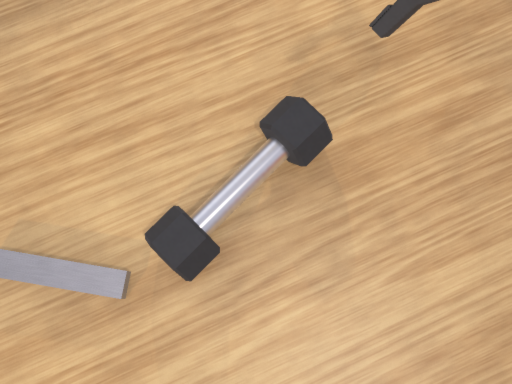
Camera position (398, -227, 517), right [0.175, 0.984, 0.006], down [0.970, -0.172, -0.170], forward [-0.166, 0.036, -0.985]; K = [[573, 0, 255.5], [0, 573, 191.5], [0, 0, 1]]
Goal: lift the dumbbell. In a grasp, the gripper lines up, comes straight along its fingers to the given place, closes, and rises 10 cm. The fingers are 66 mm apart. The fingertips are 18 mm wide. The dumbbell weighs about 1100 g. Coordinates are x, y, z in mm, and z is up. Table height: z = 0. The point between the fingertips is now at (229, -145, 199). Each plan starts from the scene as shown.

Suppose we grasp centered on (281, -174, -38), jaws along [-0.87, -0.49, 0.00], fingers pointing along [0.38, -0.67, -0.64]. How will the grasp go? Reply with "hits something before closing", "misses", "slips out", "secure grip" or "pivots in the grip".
hits something before closing

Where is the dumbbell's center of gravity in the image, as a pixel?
(240, 186)

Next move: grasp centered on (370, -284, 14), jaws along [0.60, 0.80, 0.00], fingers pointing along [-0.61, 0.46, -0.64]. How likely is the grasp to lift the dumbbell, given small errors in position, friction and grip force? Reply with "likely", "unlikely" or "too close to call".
unlikely

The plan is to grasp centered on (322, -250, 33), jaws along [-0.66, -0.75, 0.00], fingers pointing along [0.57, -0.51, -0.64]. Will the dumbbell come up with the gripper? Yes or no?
No
